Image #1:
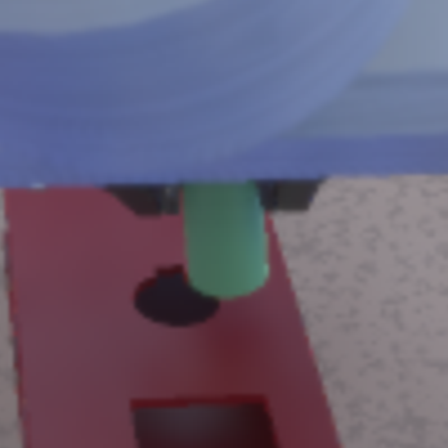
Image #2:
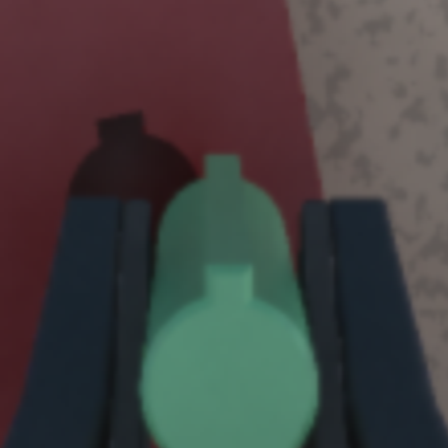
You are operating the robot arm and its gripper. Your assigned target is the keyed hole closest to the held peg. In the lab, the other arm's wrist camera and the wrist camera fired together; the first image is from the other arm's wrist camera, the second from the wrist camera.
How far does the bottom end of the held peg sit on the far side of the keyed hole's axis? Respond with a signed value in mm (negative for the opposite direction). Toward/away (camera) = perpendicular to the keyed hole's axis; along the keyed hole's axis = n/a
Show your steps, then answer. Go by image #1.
Tip at (228, 275), keyed hole at (176, 299)
Gap along the axis ≈ 6.3 mm
Pushed straight in, it lands at (226, 311)
Its miss has a component of 8.6 px to the near side
Scale that way ≈ 4.33 px/mm
Offset = 8.6 / 4.33 = 2.0 mm
=> -2.0
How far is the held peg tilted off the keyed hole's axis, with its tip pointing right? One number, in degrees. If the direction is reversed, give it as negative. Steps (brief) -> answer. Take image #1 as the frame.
Tip at (228, 275)
10 mm back along its center line: (223, 217)
If it were straight, that would be at (232, 217)
The difference has a component of 8.5 px left
At about 7.34 px/mm, that's 8.5 / 7.34 = 1.2 mm
Its tail end leans asin(1.2 / 10) = 7° that way, so its tip points right
=> 7
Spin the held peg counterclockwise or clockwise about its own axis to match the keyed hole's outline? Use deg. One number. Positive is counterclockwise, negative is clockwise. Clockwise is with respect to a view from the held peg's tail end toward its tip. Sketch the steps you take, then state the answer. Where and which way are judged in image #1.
Across its tip, its midline runs from (192, 276) to (264, 275)
Matched to the keyed hole, that would run from (193, 280) to (263, 271)
So it's rolled about 11° clockwise
=> 11
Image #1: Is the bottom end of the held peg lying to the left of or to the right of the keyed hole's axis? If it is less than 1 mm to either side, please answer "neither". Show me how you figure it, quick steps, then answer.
Tip at (228, 275), keyed hole at (176, 299)
Gap along the axis ≈ 6.3 mm
Pushed straight in, it lands at (226, 311)
Its miss has a component of 50.6 px right
Scale that way ≈ 7.06 px/mm
Offset = 50.6 / 7.06 = 7.2 mm
=> right
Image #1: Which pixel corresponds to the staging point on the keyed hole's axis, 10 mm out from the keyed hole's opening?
(178, 242)
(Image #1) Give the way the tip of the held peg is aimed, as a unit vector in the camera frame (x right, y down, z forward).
[0.14, 0.85, 0.51]
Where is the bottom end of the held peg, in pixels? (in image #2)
(222, 240)
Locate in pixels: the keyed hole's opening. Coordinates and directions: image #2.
(134, 205)
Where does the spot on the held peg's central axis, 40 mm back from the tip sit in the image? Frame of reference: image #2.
(229, 385)
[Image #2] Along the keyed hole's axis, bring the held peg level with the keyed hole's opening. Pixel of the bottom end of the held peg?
(213, 225)
